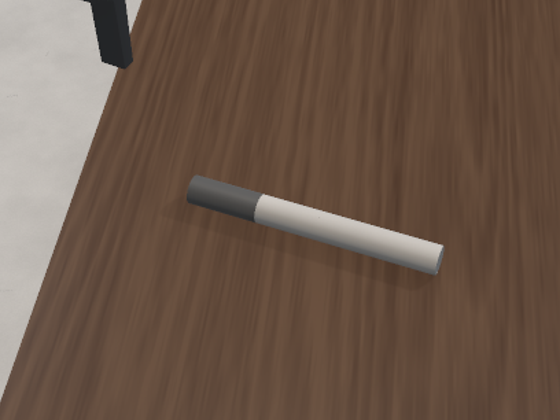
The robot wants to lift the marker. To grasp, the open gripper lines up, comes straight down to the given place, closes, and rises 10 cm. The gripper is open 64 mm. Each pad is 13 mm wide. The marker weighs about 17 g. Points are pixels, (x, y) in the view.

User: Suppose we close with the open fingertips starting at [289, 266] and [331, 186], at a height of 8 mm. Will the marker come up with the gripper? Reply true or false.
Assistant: true
